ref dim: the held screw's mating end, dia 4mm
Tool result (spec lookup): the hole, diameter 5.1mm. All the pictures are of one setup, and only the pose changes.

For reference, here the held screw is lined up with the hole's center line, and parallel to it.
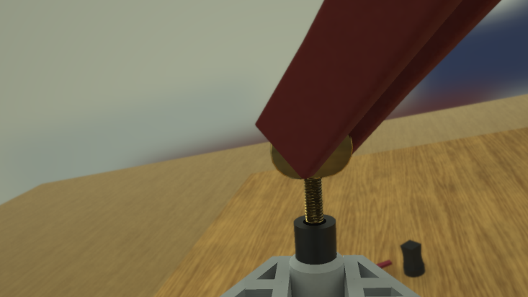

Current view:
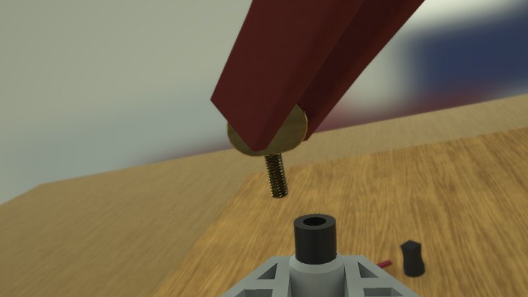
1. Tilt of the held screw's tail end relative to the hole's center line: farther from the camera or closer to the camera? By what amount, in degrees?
closer, 3°
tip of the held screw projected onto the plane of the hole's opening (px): (281, 215)
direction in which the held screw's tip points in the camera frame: [0.15, 0.91, 0.37]

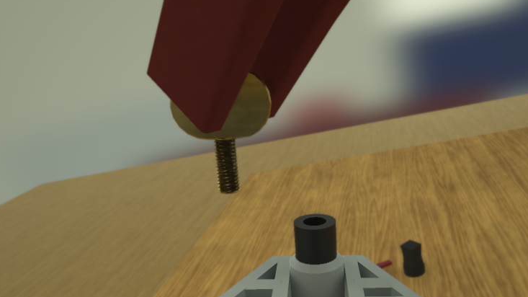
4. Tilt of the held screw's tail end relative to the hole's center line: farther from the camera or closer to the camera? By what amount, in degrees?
closer, 1°
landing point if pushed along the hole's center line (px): (235, 246)
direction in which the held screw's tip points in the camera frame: [0.02, 0.94, 0.35]

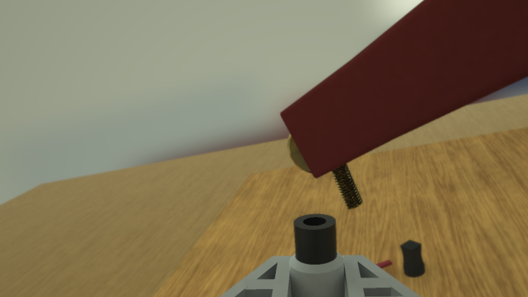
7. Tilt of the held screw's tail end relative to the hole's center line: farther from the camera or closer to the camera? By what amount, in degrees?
farther, 1°
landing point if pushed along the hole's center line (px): (355, 216)
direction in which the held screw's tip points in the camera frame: [0.40, 0.88, 0.27]
